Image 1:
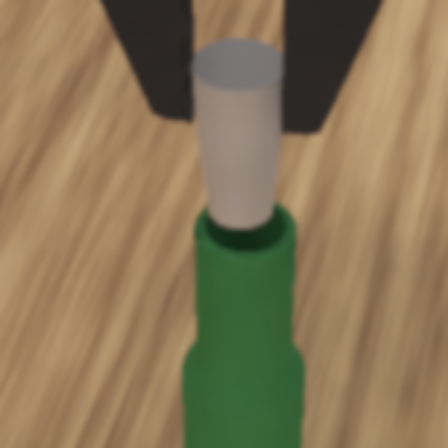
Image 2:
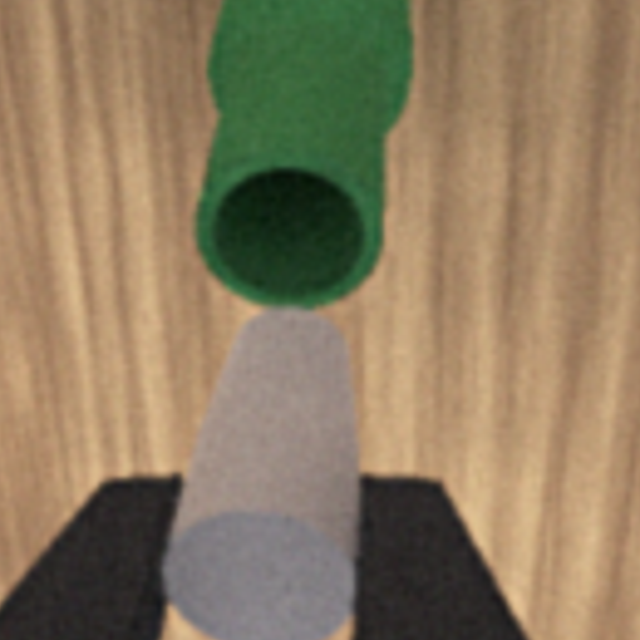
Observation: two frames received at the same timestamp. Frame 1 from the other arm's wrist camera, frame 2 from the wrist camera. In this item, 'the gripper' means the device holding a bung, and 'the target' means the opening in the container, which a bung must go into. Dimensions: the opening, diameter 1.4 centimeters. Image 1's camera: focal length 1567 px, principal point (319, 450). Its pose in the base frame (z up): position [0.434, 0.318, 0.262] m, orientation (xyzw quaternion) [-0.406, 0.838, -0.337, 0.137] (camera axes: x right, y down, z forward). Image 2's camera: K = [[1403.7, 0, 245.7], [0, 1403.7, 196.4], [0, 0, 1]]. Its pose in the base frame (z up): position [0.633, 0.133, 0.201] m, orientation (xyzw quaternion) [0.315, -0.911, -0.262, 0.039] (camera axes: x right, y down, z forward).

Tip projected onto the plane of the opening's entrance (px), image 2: (297, 297)
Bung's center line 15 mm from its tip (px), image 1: (239, 131)
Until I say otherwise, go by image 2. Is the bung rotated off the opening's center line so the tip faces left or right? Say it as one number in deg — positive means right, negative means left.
+0.9
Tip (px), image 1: (240, 208)
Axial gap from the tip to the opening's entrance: 9.1 mm
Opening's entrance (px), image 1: (245, 225)
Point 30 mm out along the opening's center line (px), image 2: (259, 451)
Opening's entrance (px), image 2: (288, 234)
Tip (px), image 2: (291, 355)
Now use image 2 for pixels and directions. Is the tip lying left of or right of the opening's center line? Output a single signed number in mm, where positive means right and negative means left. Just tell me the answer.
+1.5
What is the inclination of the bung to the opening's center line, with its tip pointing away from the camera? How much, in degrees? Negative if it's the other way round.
-0.2
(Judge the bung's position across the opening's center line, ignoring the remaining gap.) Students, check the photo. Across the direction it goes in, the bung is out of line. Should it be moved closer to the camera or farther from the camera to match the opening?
Closer
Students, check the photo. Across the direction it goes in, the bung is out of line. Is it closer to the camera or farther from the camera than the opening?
Farther
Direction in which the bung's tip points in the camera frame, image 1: [-0.03, 0.68, 0.74]
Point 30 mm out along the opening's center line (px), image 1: (247, 73)
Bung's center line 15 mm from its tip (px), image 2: (275, 470)
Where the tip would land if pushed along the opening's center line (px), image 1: (240, 251)
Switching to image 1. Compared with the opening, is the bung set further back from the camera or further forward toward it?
Further forward
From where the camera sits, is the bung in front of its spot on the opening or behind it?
in front
